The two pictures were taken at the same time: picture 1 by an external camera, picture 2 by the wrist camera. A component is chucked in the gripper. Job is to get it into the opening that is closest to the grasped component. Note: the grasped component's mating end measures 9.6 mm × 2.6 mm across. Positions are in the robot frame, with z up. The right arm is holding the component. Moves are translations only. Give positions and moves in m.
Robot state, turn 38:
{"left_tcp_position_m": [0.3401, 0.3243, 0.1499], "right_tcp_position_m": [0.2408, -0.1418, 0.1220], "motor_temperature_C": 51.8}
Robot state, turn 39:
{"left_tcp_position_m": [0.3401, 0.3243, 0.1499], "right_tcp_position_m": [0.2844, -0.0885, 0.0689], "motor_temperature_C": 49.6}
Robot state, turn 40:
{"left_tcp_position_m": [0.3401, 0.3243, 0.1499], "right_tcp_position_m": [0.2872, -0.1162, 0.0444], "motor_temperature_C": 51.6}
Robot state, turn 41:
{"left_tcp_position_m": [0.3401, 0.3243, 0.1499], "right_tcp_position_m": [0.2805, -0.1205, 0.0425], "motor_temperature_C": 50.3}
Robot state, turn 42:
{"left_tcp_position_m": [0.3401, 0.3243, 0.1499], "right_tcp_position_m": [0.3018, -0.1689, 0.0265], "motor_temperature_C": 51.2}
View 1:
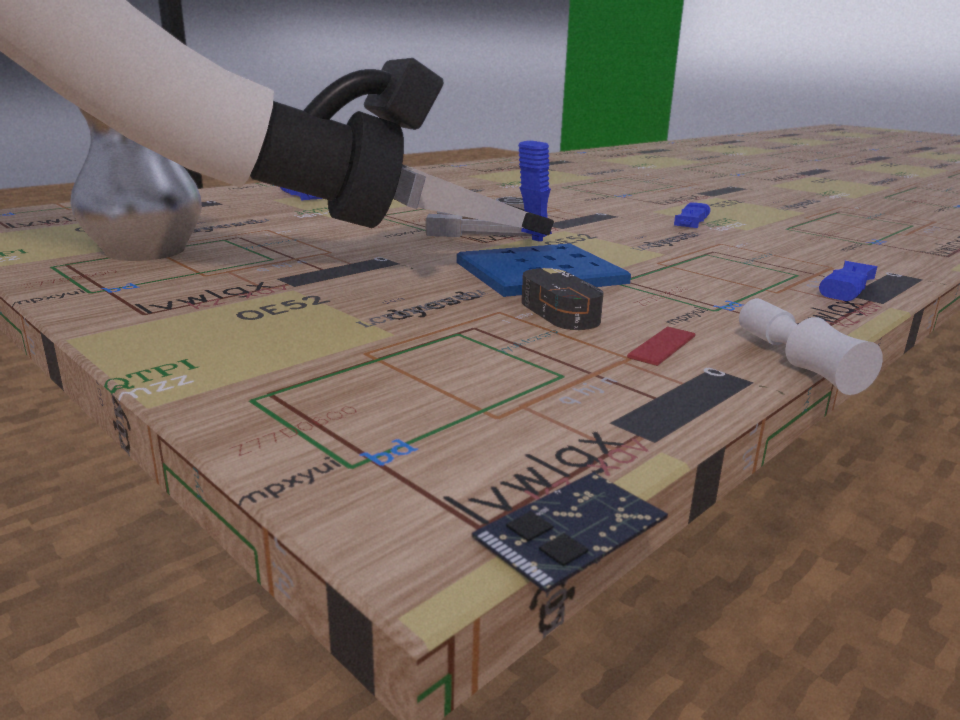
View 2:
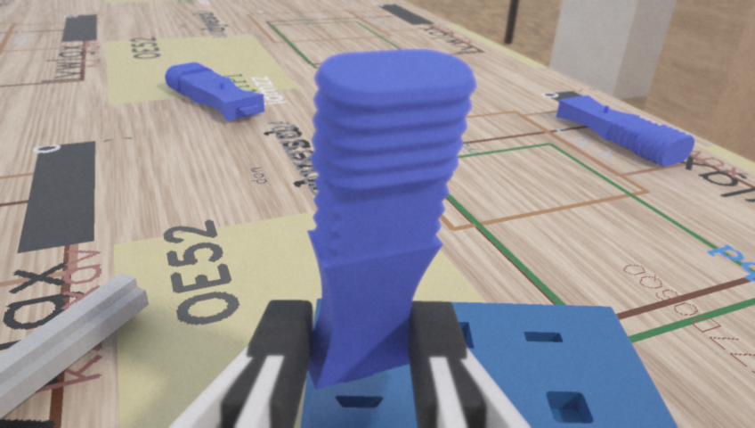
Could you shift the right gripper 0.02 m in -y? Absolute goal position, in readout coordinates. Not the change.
[0.3018, -0.1889, 0.0265]
